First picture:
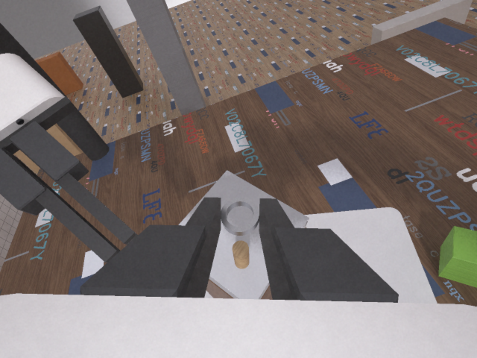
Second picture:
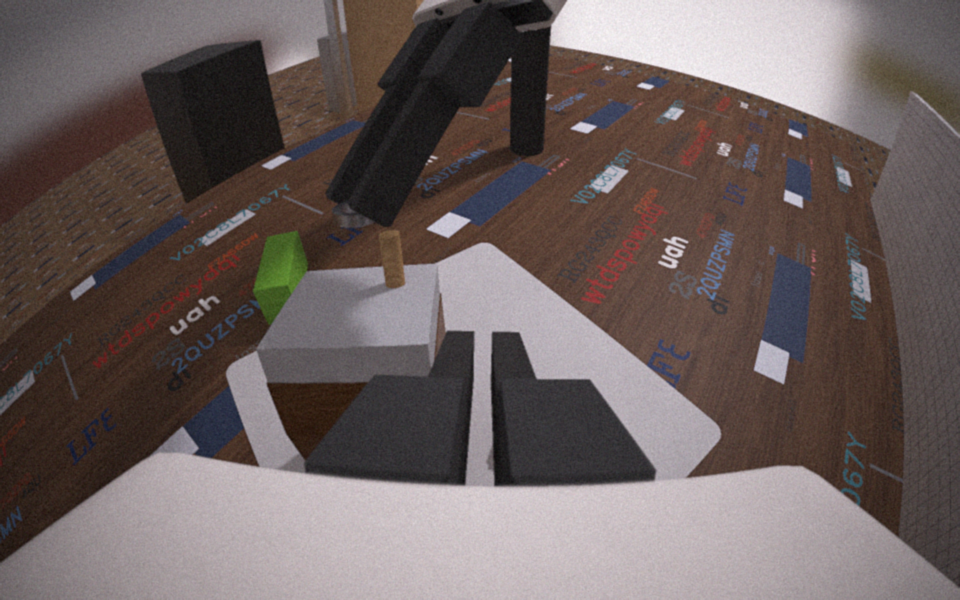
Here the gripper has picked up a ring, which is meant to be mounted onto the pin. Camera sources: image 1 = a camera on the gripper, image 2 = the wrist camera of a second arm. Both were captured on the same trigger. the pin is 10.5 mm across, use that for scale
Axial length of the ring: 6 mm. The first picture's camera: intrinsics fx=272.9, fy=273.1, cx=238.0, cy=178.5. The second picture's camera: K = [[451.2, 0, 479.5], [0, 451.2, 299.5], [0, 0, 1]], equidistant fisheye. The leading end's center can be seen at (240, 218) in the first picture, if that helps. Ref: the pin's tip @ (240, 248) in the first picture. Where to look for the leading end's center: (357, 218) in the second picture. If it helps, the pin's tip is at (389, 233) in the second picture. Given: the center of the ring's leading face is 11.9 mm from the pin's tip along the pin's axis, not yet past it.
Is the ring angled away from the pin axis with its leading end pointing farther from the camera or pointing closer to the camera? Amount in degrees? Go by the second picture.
Farther, 3 deg
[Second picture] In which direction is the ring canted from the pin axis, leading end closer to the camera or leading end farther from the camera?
Farther
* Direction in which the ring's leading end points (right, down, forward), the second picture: [0.01, 0.85, 0.53]
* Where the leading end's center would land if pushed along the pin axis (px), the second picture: (361, 241)
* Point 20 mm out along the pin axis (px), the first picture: (239, 236)
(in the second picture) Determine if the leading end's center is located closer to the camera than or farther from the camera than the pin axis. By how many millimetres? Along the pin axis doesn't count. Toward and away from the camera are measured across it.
Closer, 5 mm
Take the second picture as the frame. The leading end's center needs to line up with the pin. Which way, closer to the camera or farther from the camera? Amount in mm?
Farther, 5 mm
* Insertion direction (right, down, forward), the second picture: [0.03, 0.87, 0.49]
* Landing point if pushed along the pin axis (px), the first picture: (241, 225)
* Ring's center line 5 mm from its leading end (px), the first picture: (239, 214)
